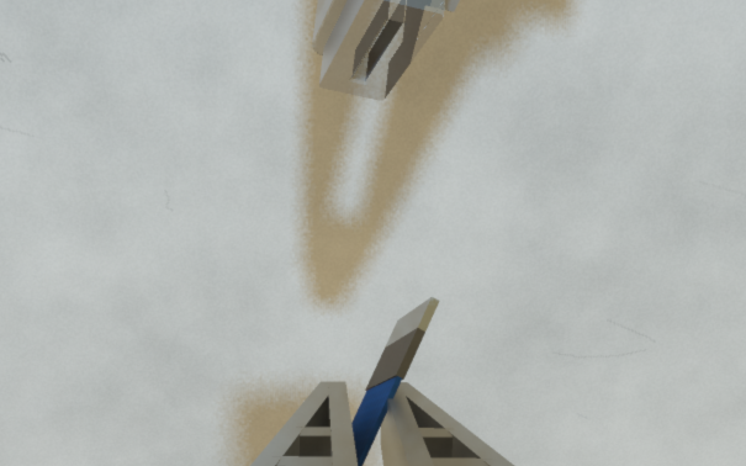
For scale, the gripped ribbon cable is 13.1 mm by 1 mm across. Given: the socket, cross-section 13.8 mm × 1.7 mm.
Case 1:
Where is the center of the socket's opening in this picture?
[375, 54]
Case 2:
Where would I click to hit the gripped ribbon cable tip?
[417, 311]
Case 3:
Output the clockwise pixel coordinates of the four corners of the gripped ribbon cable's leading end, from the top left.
[397, 320], [431, 296], [439, 300], [404, 324]
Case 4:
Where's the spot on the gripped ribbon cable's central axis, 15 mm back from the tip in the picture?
[365, 423]
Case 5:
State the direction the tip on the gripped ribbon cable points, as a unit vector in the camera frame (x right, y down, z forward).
[0.43, -0.88, 0.22]
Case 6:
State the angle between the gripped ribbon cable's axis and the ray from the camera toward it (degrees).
70.9 deg
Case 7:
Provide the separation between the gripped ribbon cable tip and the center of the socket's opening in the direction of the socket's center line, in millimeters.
26 mm
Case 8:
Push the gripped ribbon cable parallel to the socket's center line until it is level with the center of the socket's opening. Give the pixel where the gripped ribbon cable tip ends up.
[438, 106]
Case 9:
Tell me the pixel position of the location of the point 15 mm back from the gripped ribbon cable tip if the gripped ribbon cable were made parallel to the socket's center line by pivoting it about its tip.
[404, 435]
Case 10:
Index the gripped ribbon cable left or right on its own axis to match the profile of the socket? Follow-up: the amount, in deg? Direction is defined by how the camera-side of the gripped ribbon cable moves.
Right, 2.2 deg
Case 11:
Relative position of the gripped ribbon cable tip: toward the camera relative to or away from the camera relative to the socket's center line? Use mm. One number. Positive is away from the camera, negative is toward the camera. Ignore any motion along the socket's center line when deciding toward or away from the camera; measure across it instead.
11
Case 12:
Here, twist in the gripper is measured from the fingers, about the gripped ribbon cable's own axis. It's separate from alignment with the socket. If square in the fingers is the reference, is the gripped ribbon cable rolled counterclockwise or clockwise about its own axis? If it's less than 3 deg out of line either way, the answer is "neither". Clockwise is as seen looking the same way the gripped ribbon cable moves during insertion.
Clockwise
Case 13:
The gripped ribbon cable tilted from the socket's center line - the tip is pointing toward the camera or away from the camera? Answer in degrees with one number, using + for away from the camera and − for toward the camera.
5.7
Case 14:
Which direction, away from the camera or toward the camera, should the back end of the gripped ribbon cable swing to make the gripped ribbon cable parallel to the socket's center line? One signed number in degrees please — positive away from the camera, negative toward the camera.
5.7
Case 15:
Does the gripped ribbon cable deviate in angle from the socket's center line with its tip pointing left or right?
Right
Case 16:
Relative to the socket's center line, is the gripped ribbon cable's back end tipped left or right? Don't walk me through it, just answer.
Left
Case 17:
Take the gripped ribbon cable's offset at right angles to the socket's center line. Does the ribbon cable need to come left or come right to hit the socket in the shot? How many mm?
Left, 8 mm
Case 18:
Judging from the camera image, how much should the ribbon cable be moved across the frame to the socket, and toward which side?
8 mm toward the left
